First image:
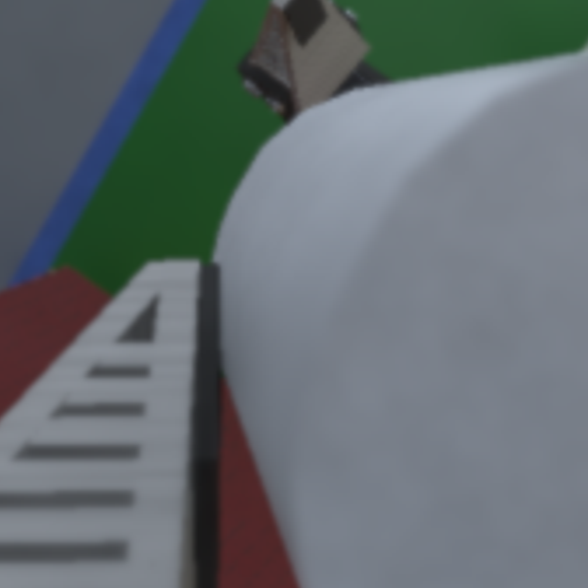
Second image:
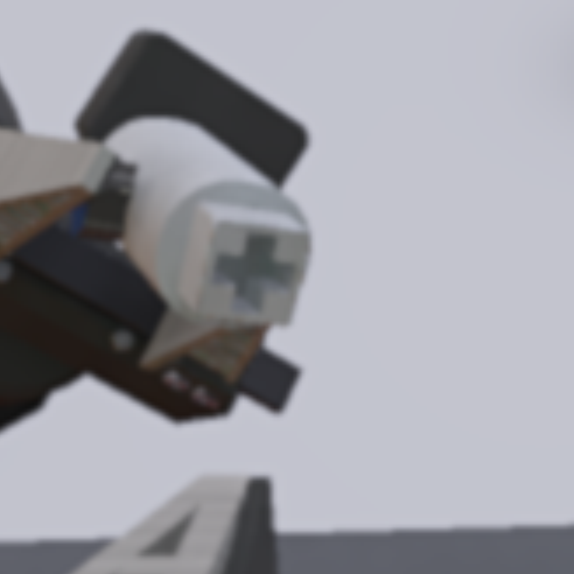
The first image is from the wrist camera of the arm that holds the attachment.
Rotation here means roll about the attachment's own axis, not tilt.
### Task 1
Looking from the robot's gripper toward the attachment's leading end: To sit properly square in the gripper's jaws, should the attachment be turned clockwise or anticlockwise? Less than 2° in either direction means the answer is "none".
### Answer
Anticlockwise
